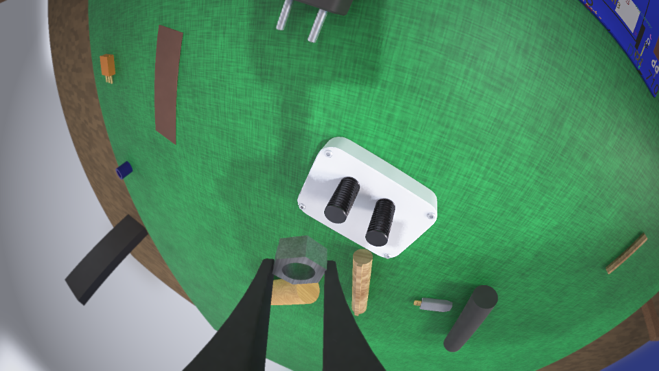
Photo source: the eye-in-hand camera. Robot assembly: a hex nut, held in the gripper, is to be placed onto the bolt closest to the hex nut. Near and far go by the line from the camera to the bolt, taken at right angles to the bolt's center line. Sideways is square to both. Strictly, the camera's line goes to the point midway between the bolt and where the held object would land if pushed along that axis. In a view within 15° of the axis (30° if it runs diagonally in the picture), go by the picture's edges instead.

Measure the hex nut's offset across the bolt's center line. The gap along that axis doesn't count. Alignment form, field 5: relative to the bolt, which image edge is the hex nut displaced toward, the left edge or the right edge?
Left edge
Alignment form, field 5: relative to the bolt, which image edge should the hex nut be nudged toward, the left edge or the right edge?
Right edge
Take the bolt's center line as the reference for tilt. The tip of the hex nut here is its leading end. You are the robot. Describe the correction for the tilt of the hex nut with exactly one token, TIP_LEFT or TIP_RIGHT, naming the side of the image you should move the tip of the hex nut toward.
TIP_RIGHT
